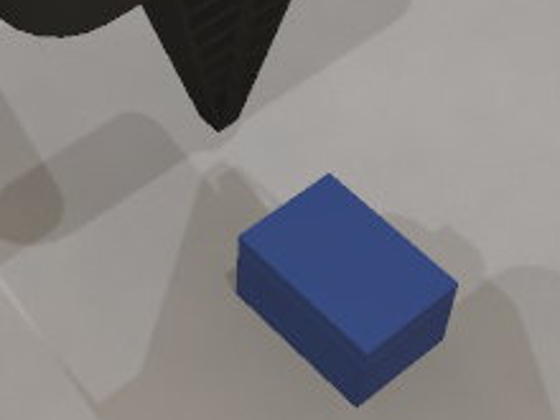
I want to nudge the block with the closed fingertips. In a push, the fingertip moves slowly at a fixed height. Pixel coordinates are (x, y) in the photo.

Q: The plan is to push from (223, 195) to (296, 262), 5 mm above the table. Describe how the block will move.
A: It slides along with almost no turn.
